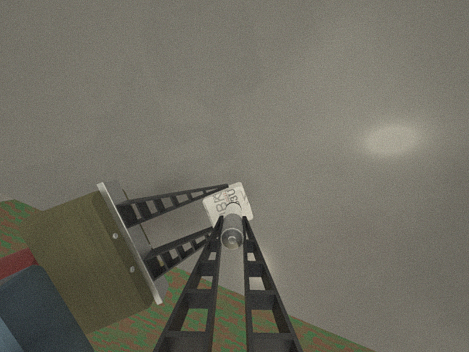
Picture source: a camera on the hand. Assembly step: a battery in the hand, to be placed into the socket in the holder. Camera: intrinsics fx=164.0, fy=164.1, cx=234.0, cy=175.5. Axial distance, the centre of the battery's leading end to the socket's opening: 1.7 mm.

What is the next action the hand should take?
It's lined up and straight, so push it straight in.
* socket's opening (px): (233, 209)
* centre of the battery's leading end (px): (233, 210)
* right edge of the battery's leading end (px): (241, 210)
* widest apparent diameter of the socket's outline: 16 px
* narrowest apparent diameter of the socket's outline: 15 px
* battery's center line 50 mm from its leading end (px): (232, 239)
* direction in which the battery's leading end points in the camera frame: [0.01, -0.15, 0.99]
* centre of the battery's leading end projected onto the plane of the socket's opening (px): (233, 209)
